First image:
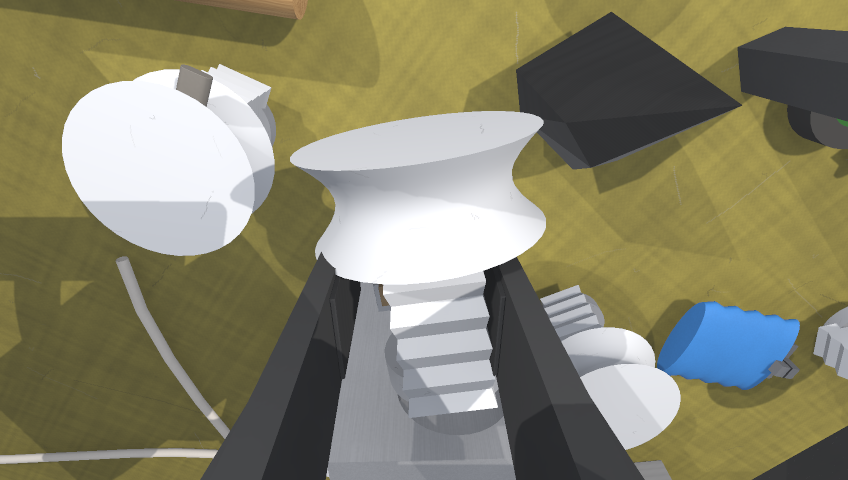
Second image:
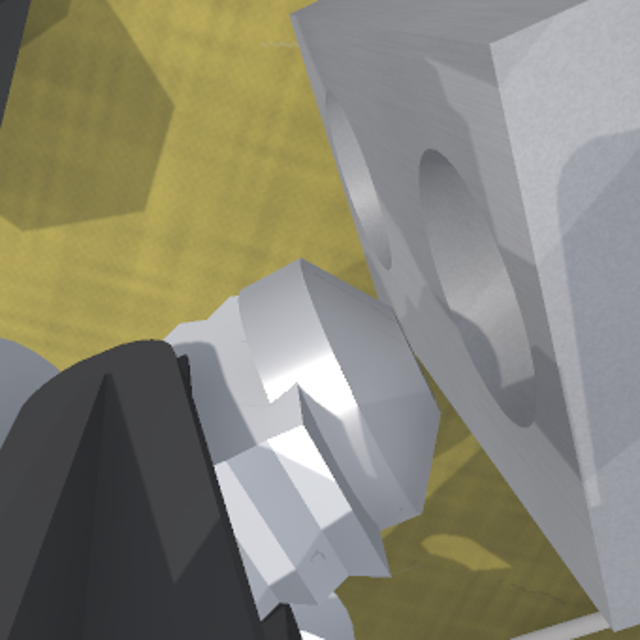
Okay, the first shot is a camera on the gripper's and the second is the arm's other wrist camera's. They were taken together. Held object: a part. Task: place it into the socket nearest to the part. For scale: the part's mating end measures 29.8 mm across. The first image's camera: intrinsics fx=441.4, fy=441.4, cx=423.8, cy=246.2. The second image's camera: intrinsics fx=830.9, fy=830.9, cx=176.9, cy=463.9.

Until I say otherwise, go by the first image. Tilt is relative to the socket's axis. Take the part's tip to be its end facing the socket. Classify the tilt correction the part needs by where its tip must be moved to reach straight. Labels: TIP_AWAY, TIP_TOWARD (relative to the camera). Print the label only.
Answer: TIP_AWAY
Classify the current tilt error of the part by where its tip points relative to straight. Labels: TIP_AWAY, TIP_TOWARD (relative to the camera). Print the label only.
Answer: TIP_TOWARD
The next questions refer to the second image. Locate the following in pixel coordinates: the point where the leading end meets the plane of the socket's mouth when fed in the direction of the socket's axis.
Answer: (500, 327)
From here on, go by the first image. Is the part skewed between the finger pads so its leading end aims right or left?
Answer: Right
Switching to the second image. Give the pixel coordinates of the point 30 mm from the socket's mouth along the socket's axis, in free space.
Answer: (218, 391)
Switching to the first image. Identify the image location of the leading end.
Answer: (451, 383)
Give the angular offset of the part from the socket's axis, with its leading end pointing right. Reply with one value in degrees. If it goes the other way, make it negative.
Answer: 8
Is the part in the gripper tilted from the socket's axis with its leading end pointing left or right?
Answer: Right
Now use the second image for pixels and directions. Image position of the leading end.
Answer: (416, 360)
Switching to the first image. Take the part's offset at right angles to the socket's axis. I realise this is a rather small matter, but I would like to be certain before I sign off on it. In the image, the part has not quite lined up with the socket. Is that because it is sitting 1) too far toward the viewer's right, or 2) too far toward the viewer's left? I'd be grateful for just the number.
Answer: 2
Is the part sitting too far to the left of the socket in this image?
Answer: Yes
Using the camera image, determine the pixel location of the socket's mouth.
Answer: (454, 385)
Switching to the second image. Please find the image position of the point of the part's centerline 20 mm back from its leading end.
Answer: (246, 439)
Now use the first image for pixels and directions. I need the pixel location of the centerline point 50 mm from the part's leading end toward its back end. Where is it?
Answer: (424, 196)
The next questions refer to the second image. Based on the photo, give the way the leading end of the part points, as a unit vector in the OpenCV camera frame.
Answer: [0.86, -0.41, -0.31]
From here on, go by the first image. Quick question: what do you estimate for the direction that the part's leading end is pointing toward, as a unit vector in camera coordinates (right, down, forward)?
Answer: [0.14, 0.90, 0.41]
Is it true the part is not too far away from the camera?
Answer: Yes
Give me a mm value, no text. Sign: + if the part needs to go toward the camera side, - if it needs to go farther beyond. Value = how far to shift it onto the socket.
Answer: -7.7
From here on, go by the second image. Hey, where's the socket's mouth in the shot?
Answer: (473, 291)
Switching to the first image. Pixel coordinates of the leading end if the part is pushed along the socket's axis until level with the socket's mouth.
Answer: (450, 408)
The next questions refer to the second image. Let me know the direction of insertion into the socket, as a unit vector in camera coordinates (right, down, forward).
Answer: [0.92, -0.35, -0.18]
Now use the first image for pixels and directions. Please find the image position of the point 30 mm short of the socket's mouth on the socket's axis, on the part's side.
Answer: (457, 297)
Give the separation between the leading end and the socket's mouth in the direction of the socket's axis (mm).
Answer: 8.9 mm
